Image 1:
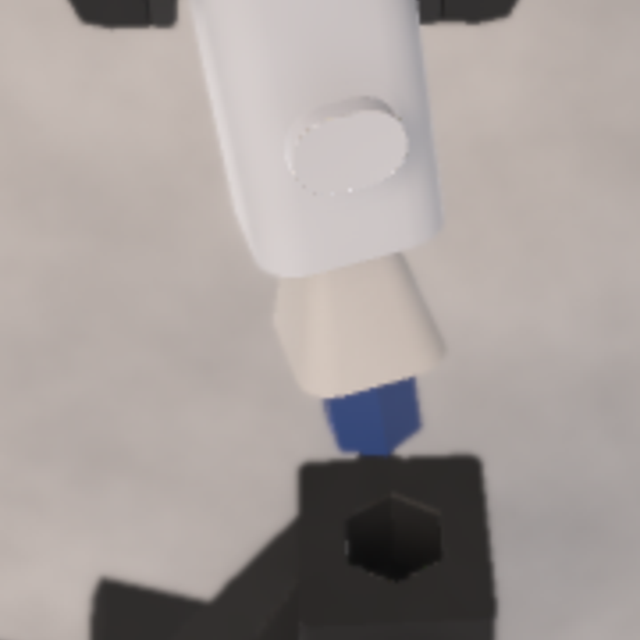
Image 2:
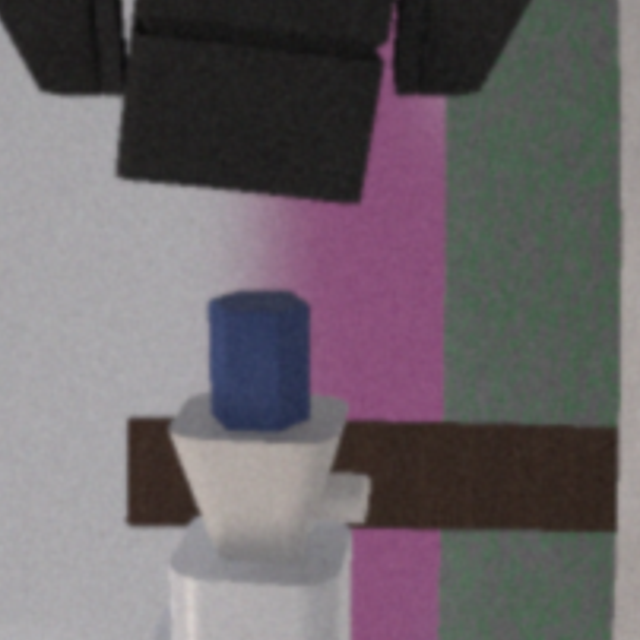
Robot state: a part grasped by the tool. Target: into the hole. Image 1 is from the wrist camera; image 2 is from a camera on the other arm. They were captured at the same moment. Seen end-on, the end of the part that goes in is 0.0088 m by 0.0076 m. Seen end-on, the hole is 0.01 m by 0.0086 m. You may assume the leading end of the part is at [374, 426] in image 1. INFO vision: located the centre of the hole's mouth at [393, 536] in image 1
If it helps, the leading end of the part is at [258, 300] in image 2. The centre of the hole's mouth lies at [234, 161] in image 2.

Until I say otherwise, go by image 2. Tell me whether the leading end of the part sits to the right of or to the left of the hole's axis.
Right
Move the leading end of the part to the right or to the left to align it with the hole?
Left
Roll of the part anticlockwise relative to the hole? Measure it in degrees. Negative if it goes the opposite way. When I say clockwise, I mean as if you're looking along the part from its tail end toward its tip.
14
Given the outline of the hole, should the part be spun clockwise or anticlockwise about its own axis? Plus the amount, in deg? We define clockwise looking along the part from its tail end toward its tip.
Clockwise, 14°
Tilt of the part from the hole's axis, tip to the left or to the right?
Left
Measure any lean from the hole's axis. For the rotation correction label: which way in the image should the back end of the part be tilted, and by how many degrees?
Left, 9°
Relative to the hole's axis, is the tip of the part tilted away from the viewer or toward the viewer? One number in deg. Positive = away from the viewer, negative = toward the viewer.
5
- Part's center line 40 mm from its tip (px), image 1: [303, 18]
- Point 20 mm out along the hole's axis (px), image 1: [390, 390]
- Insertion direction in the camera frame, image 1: [0.03, 0.59, 0.81]
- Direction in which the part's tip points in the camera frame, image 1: [0.13, 0.69, 0.71]
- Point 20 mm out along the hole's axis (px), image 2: [204, 382]
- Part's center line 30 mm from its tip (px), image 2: [263, 617]
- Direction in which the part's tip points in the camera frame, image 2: [-0.01, -0.89, -0.45]
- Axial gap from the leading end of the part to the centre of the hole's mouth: 11.4 mm
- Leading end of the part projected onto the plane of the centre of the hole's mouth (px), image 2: [278, 171]
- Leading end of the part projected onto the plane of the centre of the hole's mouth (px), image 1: [377, 507]
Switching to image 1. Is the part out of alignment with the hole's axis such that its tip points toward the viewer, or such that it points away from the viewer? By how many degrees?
Toward, 8°
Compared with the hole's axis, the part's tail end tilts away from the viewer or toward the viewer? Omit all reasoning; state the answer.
Away
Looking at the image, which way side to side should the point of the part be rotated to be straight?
Left
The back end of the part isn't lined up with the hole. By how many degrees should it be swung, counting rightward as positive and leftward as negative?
+6°
